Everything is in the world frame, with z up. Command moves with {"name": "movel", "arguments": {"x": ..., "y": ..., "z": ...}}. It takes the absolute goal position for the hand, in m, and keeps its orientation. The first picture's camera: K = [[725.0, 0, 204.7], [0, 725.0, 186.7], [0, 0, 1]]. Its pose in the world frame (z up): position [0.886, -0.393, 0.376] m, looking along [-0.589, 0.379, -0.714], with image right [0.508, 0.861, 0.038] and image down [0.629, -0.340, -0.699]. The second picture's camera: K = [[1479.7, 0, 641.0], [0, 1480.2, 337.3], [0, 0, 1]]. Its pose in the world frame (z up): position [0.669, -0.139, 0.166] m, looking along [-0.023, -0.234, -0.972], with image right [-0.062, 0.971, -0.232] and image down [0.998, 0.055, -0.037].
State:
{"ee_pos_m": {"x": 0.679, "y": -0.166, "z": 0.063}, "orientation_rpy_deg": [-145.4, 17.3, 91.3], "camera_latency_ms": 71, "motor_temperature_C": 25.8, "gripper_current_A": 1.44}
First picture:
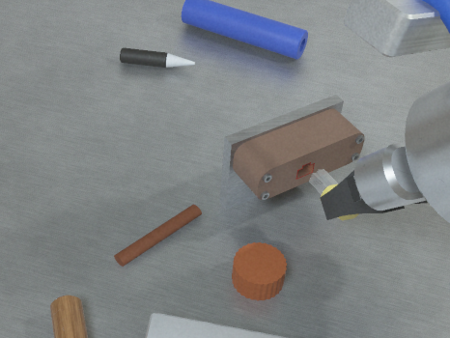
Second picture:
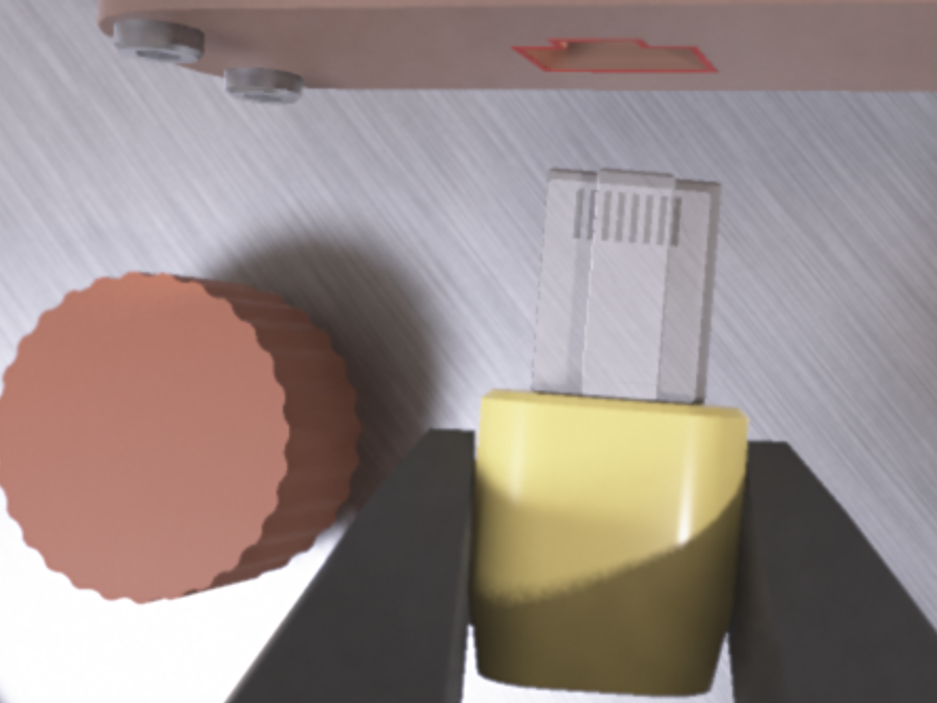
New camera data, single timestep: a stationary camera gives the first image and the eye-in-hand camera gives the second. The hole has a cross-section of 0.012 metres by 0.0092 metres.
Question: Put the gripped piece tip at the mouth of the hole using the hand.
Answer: {"name": "movel", "arguments": {"x": 0.670, "y": -0.168, "z": 0.061}}
